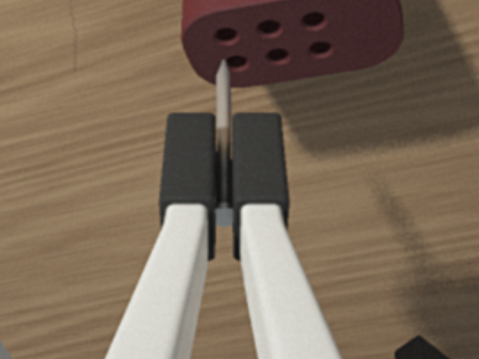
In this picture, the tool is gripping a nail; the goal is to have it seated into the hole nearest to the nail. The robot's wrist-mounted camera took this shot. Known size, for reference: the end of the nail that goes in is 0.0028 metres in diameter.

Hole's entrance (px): (226, 36)
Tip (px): (223, 60)
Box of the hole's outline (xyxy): [215, 29, 236, 43]
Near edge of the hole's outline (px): (226, 29)
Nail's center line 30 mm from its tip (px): (224, 184)
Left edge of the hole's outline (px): (215, 36)
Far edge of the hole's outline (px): (226, 43)
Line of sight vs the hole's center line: 49 deg
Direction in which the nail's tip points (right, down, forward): [0.00, -0.79, 0.61]
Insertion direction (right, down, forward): [0.00, -0.83, 0.55]
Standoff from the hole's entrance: 6.7 mm
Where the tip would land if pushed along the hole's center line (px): (223, 35)
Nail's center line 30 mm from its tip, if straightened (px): (223, 190)

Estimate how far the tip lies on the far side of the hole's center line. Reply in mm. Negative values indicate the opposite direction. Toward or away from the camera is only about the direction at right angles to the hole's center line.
-0.4

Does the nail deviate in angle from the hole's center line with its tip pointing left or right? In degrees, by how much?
0 deg

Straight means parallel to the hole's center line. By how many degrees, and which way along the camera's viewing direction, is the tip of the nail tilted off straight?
4° away from the camera

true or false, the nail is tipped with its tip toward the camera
false
